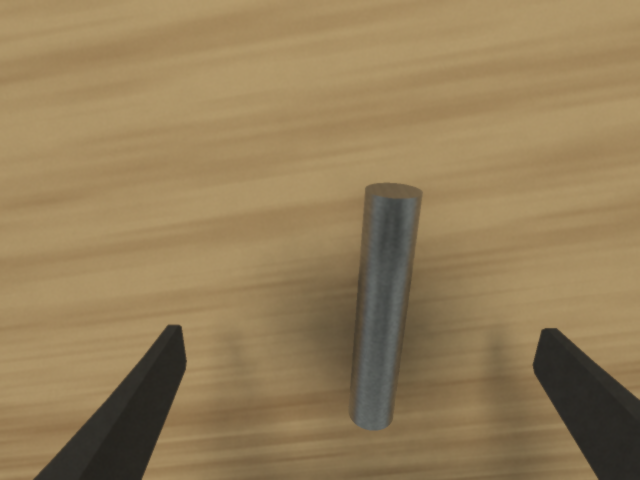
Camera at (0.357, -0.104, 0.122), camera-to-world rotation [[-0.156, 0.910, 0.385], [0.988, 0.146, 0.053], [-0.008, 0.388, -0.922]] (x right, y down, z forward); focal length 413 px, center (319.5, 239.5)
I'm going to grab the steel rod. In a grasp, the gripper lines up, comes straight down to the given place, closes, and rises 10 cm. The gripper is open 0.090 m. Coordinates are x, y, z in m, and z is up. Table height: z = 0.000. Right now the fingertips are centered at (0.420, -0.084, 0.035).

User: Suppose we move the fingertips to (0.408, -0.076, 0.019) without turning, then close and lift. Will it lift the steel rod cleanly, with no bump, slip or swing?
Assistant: No

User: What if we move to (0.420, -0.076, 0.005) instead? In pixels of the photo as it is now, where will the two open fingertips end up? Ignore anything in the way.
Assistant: (238, 290) and (517, 292)
